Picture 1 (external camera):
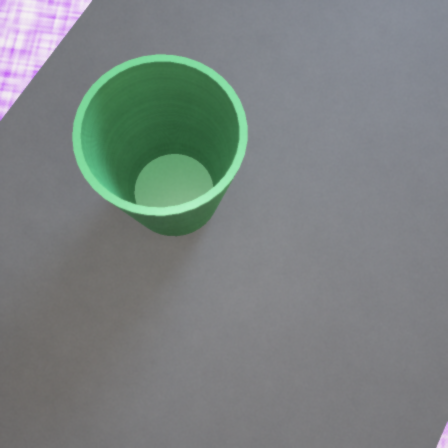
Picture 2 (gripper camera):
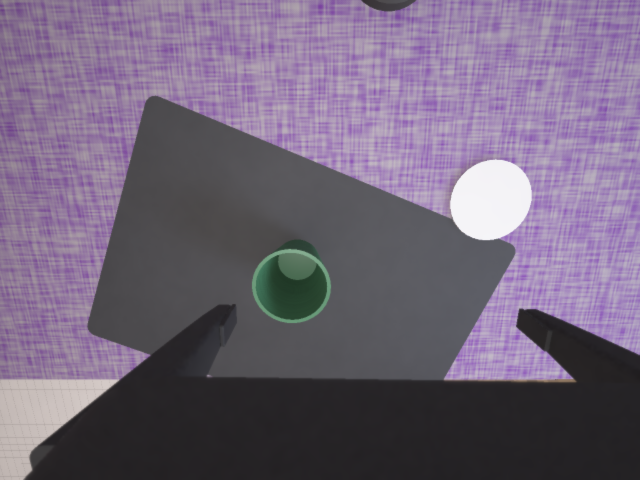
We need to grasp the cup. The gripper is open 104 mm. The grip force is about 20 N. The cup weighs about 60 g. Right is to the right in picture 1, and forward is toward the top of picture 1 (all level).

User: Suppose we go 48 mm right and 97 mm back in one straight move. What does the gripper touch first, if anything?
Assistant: Nothing
